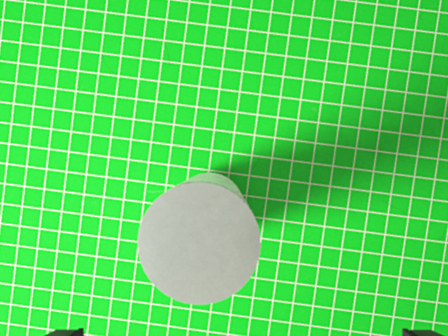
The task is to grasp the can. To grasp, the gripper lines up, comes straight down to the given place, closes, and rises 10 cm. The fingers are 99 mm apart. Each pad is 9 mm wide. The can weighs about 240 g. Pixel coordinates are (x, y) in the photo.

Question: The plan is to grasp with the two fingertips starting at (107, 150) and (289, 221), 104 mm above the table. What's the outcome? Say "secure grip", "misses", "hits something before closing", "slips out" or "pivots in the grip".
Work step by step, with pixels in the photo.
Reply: Way in: clear.
The fingers overlap it by 30 mm from their tips.
They meet a corner or a slope.
That's too steep for friction to hold.
Answer: slips out
